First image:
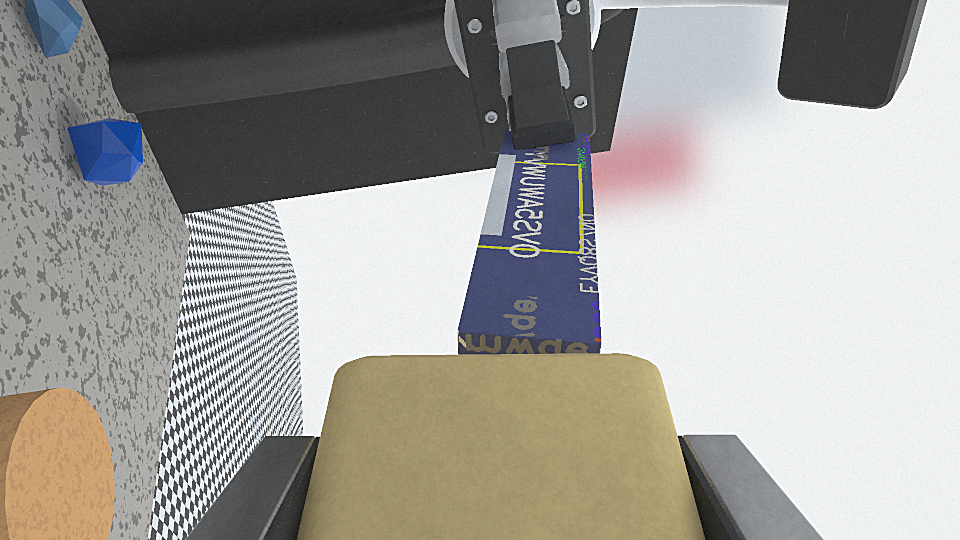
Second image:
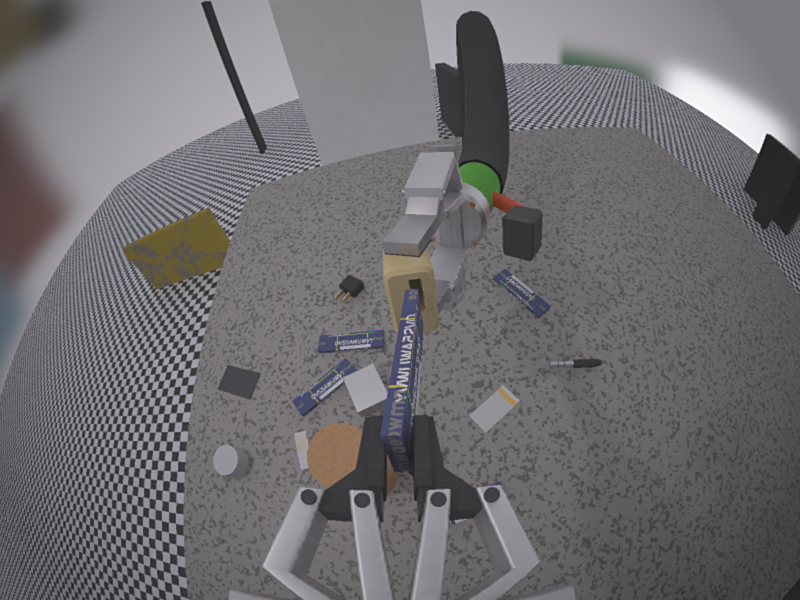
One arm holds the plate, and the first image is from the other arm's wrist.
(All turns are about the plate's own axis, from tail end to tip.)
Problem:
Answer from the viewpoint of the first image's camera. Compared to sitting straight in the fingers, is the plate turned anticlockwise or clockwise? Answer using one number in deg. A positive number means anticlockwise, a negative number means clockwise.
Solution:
-9
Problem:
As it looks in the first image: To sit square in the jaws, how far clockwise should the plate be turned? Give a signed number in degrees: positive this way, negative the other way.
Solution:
-9
